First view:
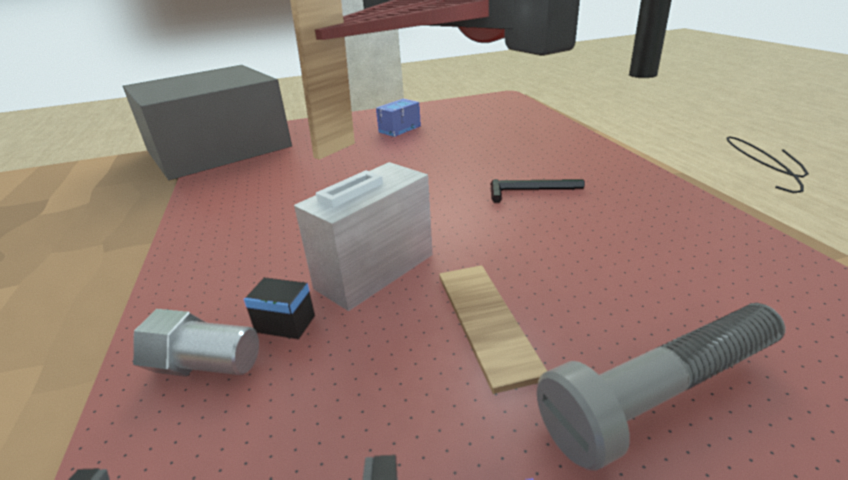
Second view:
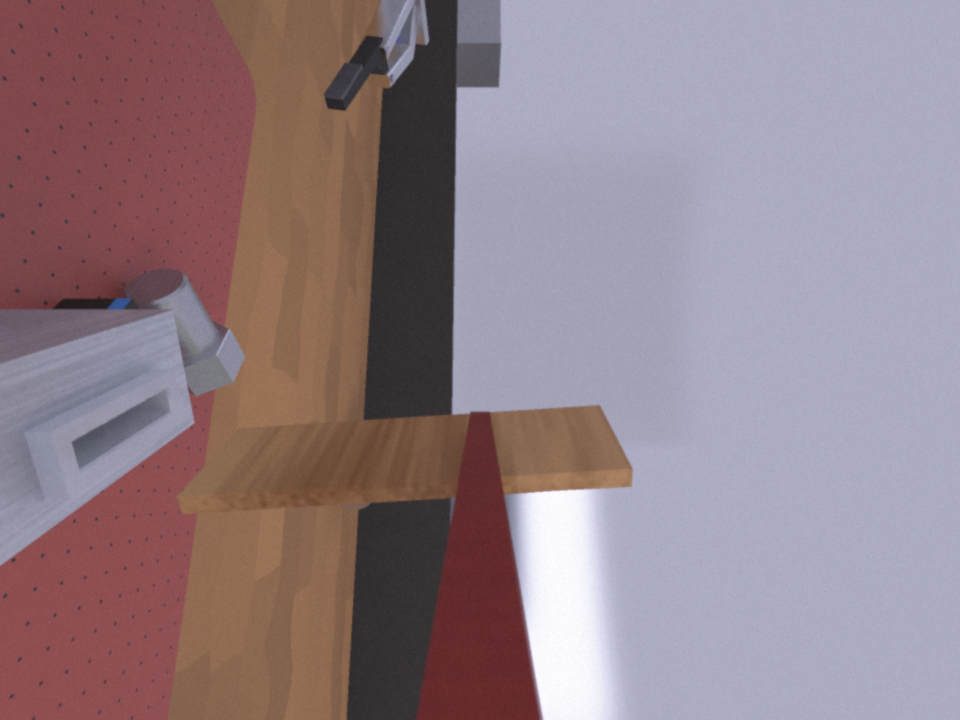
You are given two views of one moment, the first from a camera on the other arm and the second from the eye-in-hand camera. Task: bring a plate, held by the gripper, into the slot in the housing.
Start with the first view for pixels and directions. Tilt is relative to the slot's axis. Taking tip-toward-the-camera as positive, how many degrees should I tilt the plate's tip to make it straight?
3 degrees
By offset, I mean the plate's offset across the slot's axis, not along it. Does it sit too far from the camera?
Yes.
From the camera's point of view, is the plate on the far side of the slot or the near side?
The far side
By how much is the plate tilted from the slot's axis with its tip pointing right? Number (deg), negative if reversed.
-2
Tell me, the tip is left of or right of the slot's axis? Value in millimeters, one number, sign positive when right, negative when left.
-5.4
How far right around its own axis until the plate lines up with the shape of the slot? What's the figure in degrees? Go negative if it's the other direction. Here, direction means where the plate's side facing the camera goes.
-5
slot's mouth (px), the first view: x=349, y=184
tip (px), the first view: x=334, y=150
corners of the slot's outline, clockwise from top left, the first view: x=326, y=192, x=365, y=174, x=372, y=176, x=332, y=195
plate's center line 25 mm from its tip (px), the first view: x=329, y=106
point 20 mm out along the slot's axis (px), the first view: x=344, y=150
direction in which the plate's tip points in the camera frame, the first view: [0.00, 0.82, 0.57]
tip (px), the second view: x=213, y=466
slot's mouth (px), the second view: x=129, y=424
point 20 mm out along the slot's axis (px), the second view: x=218, y=424
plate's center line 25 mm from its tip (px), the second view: x=320, y=459
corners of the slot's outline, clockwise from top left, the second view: x=74, y=441, x=167, y=389, x=172, y=411, x=81, y=469
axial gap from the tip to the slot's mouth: 17.6 mm
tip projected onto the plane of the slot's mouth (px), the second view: x=137, y=466
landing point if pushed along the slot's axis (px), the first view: x=339, y=179
